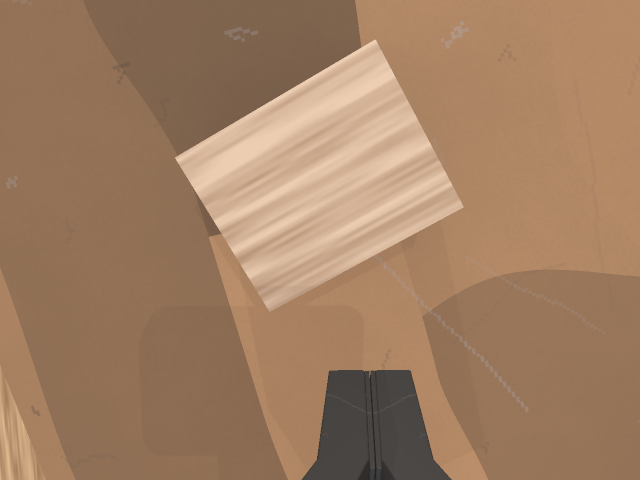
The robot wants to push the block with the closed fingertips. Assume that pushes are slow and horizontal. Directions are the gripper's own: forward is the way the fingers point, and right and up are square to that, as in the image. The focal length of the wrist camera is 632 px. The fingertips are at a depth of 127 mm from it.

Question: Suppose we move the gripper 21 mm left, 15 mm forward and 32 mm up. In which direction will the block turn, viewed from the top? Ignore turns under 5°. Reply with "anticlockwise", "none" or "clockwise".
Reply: clockwise

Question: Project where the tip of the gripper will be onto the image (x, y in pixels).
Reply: [260, 222]

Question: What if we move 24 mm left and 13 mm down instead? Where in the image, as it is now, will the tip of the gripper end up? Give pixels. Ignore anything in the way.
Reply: [256, 432]

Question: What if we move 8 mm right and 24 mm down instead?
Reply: [400, 463]
